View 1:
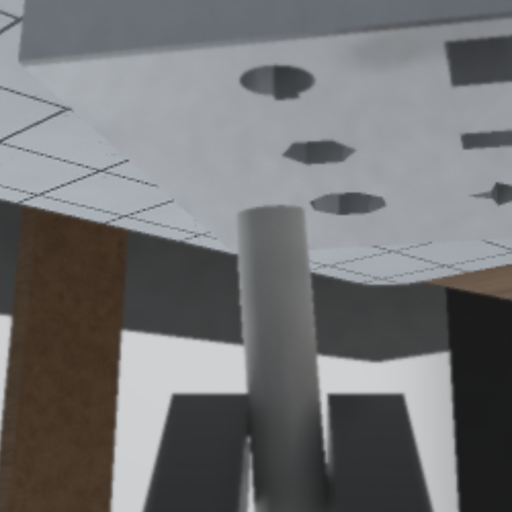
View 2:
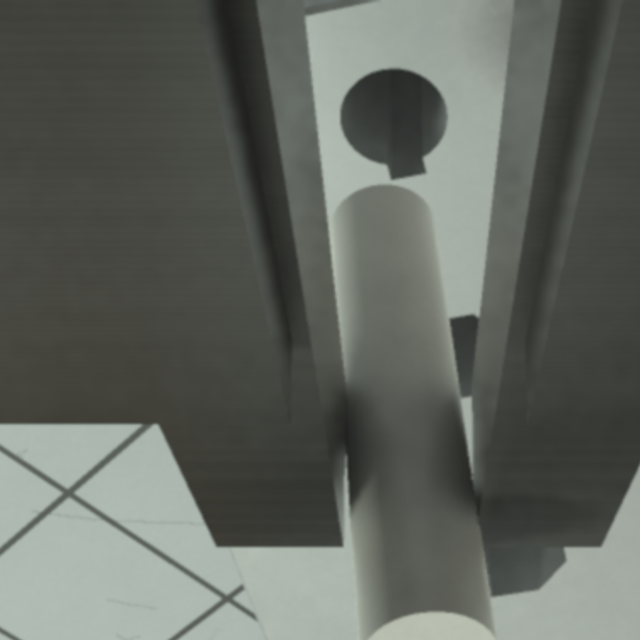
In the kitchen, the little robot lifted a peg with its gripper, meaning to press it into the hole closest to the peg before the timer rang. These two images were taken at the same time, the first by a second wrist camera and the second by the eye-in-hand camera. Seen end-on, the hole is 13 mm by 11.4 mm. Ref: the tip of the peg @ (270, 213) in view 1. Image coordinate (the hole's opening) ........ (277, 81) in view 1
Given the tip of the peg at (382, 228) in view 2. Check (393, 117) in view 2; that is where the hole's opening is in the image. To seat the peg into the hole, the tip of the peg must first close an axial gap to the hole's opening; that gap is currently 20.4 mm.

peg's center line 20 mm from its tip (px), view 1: (280, 355)
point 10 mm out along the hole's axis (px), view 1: (277, 143)
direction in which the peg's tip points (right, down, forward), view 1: [-0.08, -0.95, 0.29]
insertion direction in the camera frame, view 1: [0.00, -0.93, 0.35]
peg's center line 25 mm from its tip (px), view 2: (401, 401)
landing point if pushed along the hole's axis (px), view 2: (385, 124)
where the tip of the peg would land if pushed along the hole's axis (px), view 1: (271, 83)
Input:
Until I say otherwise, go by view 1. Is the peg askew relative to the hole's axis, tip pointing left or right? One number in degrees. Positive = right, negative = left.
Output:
-4.4
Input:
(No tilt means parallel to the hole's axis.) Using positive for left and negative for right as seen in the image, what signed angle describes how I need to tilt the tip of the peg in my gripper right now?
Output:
-4.4°
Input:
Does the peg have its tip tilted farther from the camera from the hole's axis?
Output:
no
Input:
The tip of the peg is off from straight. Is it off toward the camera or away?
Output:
toward
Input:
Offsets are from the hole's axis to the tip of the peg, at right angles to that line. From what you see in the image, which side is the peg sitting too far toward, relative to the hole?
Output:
The left
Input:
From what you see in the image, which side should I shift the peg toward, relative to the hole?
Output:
The right
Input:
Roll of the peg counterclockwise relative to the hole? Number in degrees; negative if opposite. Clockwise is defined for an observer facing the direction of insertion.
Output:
-12.6
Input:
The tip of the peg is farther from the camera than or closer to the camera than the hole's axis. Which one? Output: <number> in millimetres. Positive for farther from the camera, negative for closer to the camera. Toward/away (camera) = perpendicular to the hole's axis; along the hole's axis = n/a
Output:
1
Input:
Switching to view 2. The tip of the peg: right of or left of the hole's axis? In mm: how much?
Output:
1 mm left
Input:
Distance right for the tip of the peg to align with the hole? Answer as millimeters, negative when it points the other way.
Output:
1
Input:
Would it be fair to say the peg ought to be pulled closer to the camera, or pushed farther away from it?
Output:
pulled
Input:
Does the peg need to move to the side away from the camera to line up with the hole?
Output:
No
